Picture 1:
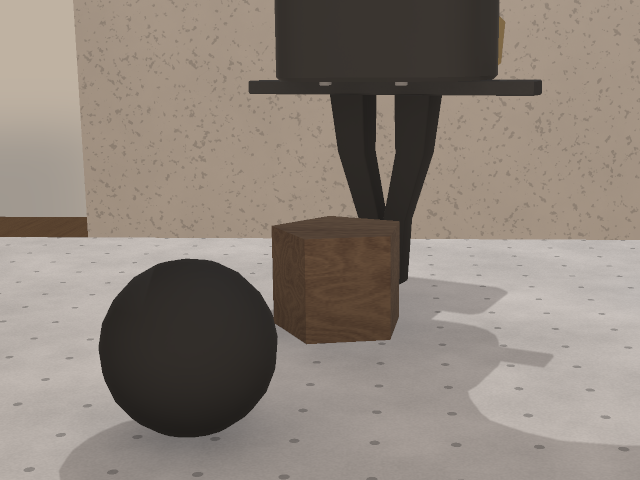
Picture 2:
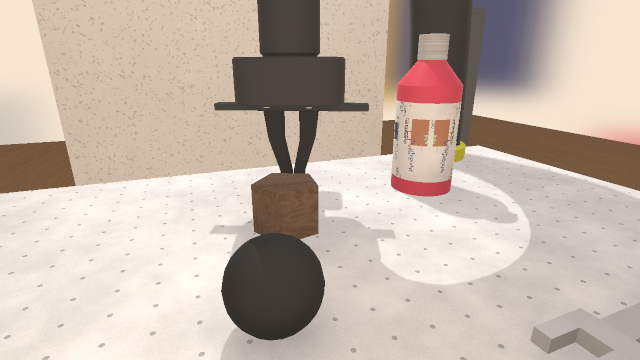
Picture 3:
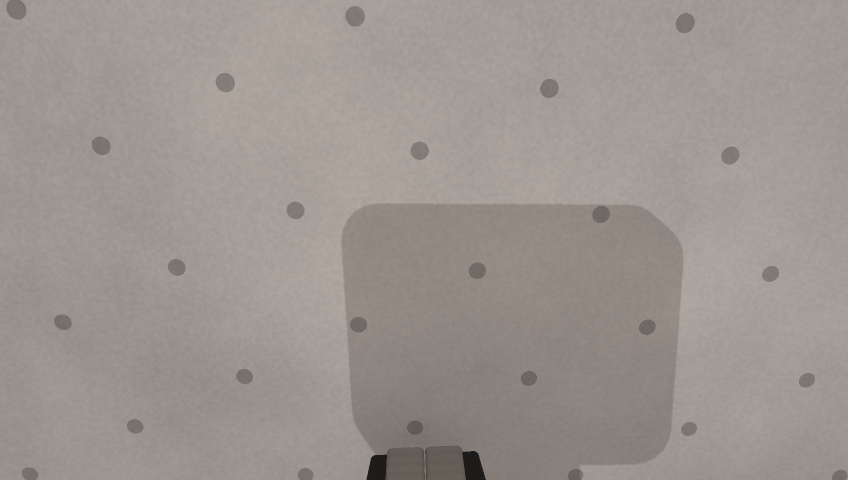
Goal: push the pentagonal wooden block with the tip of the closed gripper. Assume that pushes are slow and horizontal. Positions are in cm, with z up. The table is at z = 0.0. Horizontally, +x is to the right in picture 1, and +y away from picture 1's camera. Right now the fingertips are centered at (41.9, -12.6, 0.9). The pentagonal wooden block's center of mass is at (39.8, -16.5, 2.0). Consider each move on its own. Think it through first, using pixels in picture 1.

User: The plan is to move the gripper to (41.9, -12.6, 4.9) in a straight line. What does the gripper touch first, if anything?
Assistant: Path of the gripper's tip: (385, 280) to (385, 190)
Height above the table: 0.9 cm to 4.9 cm
Nothing is in the way.
Answer: Nothing

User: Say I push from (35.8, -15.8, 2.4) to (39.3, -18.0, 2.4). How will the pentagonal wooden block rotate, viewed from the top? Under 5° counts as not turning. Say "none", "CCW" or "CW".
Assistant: Center of mass: (339, 276)
Path: (240, 264) to (327, 275)
Looking along the push, its line passes 1.5 cm right of the center of mass.
Pushing on the right turns it counterclockwise.
Answer: CCW

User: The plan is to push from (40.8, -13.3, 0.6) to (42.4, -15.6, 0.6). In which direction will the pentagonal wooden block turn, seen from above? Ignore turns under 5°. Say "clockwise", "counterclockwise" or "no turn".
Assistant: Center of mass: (339, 276)
Path: (361, 290) to (403, 303)
Looking along the push, its line passes 2.7 cm left of the center of mass.
Pushing on the left turns it clockwise.
Answer: clockwise

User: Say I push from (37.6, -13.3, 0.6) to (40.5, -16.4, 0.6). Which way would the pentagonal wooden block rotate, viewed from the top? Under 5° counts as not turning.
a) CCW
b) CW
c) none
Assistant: Center of mass: (339, 276)
Path: (286, 291) to (356, 309)
Looking along the push, its line passes 0.6 cm left of the center of mass.
Pushing on the left turns it clockwise.
Answer: b

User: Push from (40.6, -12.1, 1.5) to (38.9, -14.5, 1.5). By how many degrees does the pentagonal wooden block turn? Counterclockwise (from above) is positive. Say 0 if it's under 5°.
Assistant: Center of mass: (339, 276)
Path: (354, 266) to (317, 278)
Looking along the push, its line passes 1.9 cm right of the center of mass.
Pushing on the right turns it counterclockwise.
Answer: 16

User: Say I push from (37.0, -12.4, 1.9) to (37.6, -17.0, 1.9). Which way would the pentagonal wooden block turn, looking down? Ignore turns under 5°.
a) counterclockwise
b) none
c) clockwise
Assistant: Center of mass: (339, 276)
Path: (273, 258) to (284, 283)
Looking along the push, its line passes 2.2 cm right of the center of mass.
Pushing on the right turns it counterclockwise.
Answer: a
